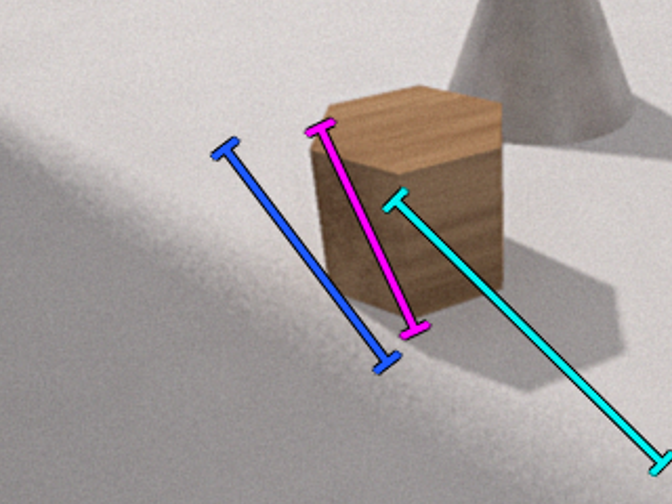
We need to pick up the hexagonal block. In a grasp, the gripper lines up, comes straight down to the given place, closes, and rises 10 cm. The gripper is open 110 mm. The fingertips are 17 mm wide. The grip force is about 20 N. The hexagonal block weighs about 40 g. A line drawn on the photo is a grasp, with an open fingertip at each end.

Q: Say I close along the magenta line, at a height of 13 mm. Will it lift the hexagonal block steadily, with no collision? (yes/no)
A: yes
